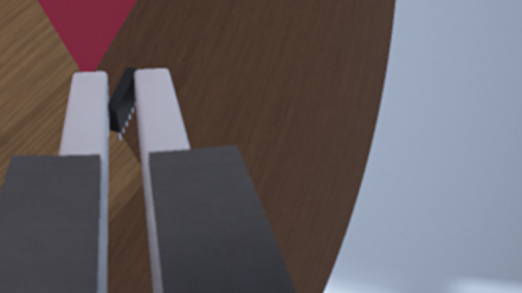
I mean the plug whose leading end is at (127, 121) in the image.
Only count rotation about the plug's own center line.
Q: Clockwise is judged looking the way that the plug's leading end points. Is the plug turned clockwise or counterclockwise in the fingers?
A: Clockwise
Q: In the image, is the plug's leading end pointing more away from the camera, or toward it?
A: Away
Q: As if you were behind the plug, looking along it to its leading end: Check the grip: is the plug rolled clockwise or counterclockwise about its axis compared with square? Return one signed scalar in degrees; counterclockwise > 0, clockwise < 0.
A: -23
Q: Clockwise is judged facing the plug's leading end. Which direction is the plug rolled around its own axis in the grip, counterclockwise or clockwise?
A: Counterclockwise
